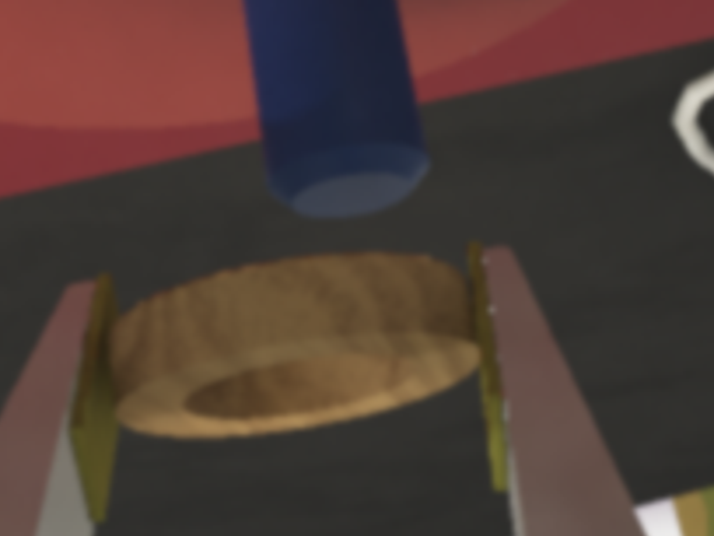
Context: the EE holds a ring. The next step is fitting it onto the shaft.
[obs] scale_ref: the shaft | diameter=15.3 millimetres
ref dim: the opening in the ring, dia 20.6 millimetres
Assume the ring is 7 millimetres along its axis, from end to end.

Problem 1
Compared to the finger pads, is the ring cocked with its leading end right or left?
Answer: left
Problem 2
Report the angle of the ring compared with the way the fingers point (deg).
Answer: 34.2
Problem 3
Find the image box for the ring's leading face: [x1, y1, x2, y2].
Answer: [109, 251, 466, 363]
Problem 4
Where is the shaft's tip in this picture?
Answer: [352, 196]
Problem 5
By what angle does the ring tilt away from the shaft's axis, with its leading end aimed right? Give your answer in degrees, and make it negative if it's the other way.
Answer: -0.4
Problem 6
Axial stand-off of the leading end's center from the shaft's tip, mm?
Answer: 9.7 mm
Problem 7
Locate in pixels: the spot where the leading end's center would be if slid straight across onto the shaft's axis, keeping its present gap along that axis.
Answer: [369, 300]
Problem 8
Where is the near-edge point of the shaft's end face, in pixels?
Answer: [350, 175]
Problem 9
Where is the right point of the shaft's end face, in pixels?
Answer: [411, 186]
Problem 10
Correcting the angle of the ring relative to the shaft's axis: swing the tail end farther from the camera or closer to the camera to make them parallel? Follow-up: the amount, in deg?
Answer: 0.0°
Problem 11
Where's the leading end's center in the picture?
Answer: [289, 312]
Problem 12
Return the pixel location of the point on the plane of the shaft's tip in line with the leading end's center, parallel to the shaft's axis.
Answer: [275, 207]
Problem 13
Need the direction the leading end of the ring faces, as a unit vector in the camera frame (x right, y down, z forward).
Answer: [-0.15, -0.84, 0.52]
